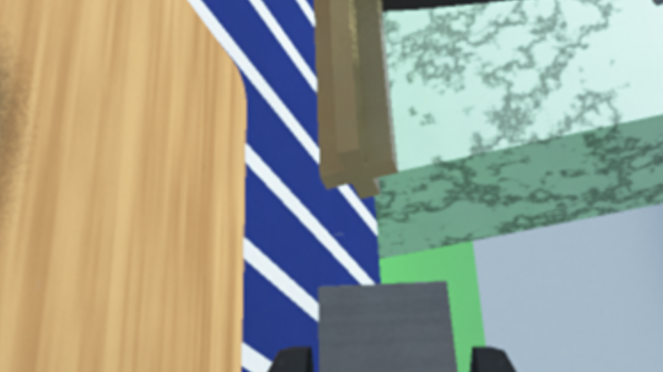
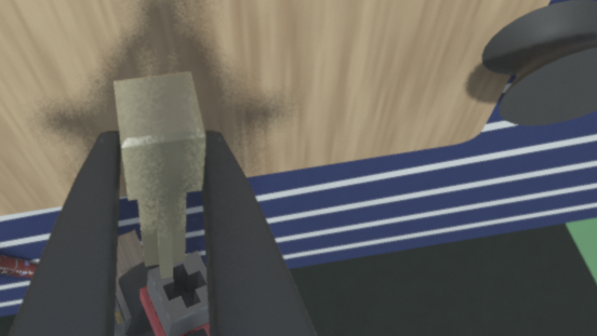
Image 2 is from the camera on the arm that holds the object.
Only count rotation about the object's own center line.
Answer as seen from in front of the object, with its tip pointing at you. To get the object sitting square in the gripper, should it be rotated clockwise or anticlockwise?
anticlockwise

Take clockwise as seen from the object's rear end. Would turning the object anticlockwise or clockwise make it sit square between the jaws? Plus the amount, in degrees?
8° clockwise

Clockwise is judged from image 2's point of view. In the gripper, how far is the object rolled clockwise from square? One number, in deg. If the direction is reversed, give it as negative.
-8

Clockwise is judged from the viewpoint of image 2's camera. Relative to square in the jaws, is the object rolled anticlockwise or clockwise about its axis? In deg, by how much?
8° anticlockwise
